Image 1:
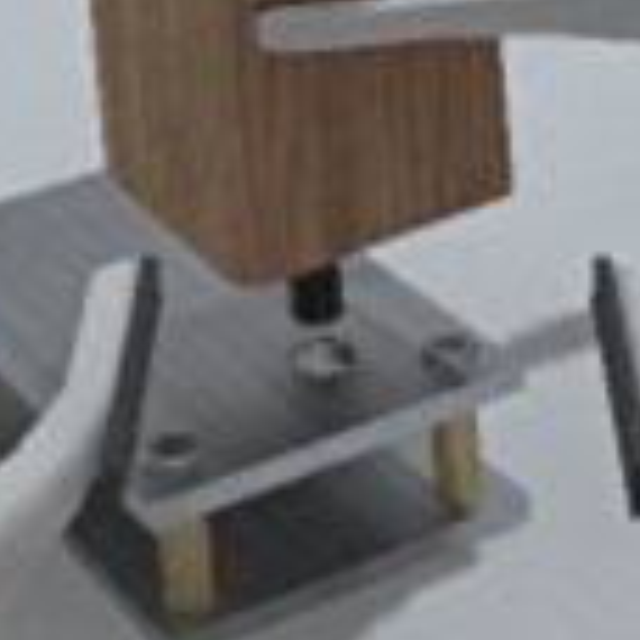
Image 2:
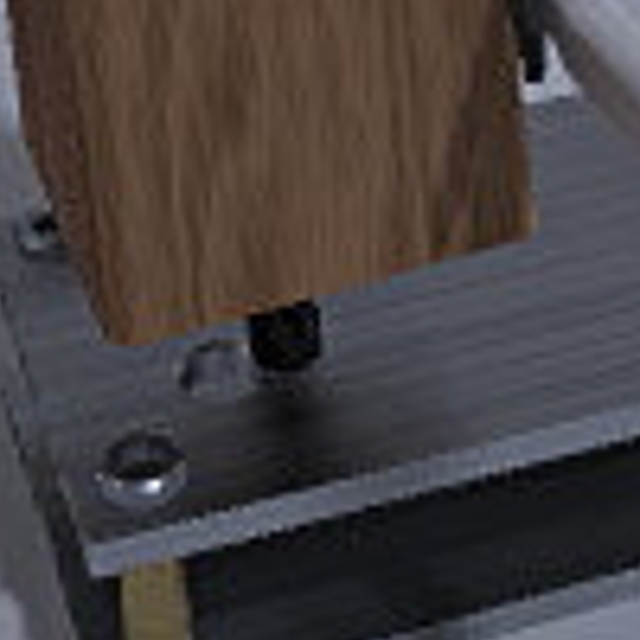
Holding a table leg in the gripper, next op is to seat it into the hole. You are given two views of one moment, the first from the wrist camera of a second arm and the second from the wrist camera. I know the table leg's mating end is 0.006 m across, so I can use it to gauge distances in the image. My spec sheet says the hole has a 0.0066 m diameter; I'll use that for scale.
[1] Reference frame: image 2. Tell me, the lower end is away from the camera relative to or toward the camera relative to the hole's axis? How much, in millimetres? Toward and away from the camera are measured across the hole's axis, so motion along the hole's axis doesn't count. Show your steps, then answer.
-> Image 2: lower end at x=286, y=351, hole at x=221, y=370
Image 1: lower end at x=317, y=313, hole at x=324, y=355
Let g be the gap along the axis, d the offset away from image 2's camera, and s the offset to the right in image 2
s ≈ 5.3 mm
In image 2 it looks 1.0 mm out along the axis: 0.79 g + 0.61 d - 0.01 s = 1.0
In image 1 it looks -0.3 mm across the axis (right is positive): -0.97 d - 0.22 s = -0.3
Solving: g = 2.0 mm, d = -0.9 mm
=> 0.9 mm toward

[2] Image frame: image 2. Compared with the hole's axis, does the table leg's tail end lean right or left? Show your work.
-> Lower end at x=286, y=351
30 mm back along its center line: x=245, y=18
If it were straight, that would be at x=266, y=18
The difference has a component of 21.1 px left
At about 13.51 px/mm, that's 21.1 / 13.51 = 1.6 mm
Its tail end leans asin(1.6 / 30) = 3° that way, so its lower end points right
=> Left

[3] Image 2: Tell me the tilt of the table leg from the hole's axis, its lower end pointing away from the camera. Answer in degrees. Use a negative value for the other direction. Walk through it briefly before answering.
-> If it were straight, the table leg would be seen about 52° from end-on
It's seen about 53° from end-on
Its tail end leans 53 - 52 = 1° away from the camera, so its lower end points toward the camera
=> -1
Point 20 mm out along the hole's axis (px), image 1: x=308, y=183
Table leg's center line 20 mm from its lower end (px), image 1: x=302, y=147
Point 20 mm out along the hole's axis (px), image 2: x=205, y=157
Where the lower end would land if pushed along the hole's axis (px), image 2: x=288, y=373
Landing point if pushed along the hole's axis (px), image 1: x=319, y=330

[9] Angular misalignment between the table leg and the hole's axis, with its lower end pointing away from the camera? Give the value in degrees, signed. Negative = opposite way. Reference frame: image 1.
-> 3
